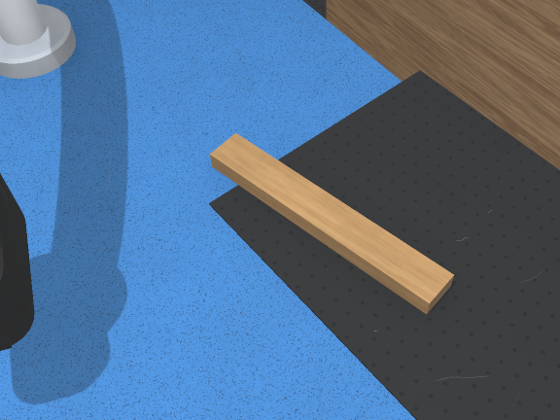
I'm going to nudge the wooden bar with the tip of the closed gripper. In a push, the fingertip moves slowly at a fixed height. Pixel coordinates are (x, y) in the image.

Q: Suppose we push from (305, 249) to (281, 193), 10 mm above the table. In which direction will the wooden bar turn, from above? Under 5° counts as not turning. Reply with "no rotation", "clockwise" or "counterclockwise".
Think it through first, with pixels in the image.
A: In the image, it goes mostly up.
The center of mass is at (323, 216).
The push's line passes left of the center of mass.
Pushing up, left of the center of mass, turns it clockwise.
Answer: clockwise
